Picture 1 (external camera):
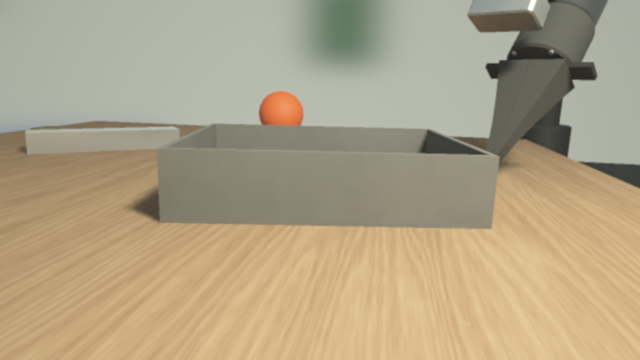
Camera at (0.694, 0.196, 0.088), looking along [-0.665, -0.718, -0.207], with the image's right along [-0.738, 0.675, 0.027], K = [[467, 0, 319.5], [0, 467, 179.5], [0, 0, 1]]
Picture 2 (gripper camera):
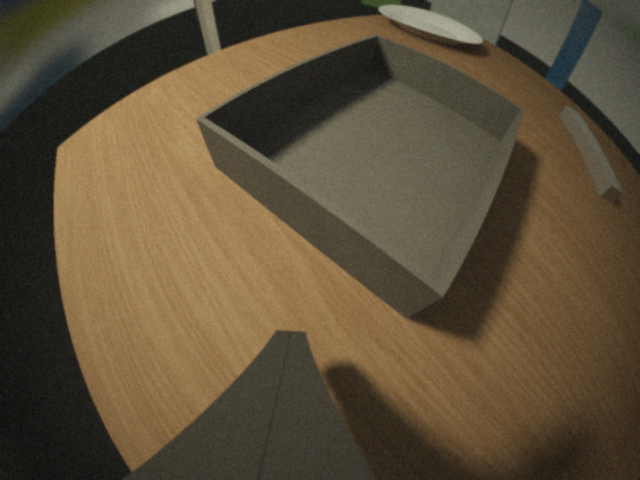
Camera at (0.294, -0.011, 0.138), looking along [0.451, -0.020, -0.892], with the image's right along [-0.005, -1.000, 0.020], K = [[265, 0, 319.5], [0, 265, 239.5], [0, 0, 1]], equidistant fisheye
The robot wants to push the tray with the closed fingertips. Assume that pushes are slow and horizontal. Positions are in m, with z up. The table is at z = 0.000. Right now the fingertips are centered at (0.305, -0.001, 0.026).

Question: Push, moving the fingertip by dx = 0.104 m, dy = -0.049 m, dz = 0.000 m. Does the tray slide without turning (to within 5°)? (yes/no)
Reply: yes

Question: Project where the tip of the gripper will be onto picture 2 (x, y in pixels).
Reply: (379, 156)

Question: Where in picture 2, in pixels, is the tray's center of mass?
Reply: (389, 131)

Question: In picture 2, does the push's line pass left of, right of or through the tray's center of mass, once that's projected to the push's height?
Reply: Through it

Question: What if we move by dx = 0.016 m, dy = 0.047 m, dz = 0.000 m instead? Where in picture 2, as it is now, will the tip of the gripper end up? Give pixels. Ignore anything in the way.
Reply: (192, 297)
